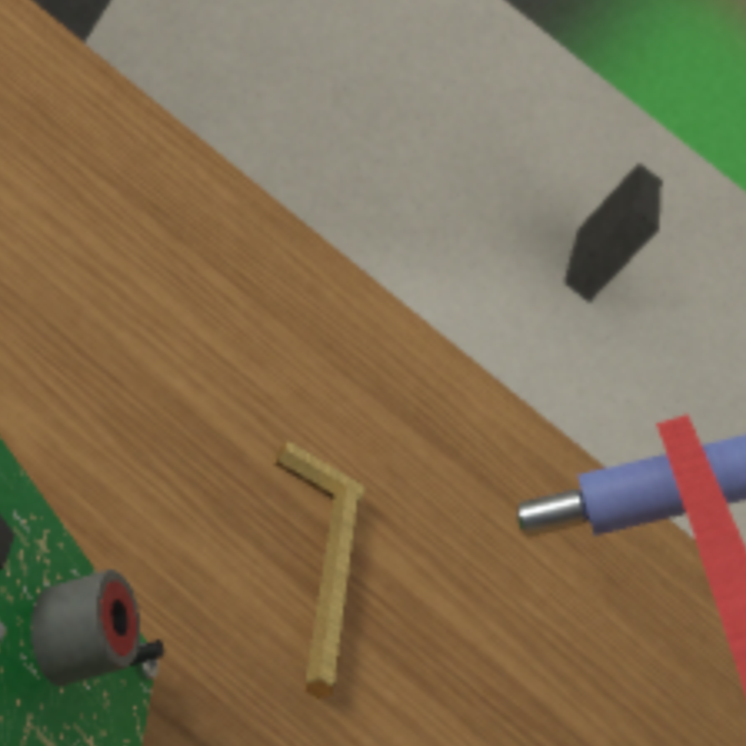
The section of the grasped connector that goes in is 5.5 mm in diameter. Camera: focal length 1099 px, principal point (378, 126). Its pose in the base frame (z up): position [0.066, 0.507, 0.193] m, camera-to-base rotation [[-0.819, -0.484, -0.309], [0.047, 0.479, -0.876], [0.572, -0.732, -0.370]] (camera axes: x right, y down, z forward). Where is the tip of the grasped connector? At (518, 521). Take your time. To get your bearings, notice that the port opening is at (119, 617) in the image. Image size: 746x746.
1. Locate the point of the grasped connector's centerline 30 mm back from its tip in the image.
(703, 477)
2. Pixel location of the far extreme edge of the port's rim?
(127, 615)
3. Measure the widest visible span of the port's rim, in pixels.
38 px
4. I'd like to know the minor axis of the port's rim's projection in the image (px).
17 px
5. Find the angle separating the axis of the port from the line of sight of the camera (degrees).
63 degrees
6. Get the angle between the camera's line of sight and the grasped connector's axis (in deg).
88 degrees
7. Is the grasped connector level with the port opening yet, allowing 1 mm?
No
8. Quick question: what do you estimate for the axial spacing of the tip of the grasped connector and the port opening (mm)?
71.6 mm
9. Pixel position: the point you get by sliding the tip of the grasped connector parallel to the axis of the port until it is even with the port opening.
(114, 635)
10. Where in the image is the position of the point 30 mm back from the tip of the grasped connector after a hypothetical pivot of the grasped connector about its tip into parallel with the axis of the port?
(702, 469)
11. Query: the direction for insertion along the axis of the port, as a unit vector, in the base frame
[0.57, -0.02, -0.82]
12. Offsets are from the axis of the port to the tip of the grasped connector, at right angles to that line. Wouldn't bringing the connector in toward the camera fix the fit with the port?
No
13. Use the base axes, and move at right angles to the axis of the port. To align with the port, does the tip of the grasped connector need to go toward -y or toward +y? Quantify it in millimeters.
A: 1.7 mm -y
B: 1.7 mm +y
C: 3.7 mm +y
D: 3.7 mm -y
D
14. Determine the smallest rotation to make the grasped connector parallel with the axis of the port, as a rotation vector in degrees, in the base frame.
[-1, 5, -1]
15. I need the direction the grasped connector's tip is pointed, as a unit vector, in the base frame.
[0.64, 0.01, -0.77]
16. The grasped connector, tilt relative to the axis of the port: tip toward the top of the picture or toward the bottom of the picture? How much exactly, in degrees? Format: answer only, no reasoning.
Up, 2 degrees
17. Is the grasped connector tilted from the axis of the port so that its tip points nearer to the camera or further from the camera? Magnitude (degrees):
Nearer, 5 degrees
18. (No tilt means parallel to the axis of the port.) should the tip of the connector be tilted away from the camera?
yes
